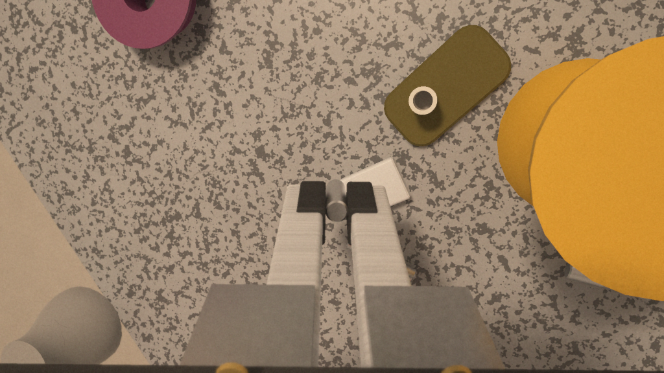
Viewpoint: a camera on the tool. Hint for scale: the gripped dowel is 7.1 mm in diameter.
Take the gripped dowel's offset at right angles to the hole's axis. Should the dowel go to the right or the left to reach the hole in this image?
The right
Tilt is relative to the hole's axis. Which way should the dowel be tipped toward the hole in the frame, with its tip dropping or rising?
dropping
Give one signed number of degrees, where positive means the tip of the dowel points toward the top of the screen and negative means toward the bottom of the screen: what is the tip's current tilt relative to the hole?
2
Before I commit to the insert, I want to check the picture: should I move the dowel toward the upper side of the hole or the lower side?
Move it toward the upper side in the picture.
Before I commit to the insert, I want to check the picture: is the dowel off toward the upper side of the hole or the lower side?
It's off toward the lower side in the picture.
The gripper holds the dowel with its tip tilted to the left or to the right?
The tip is tilted to the left.
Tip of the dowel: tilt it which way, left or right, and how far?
13° to the right
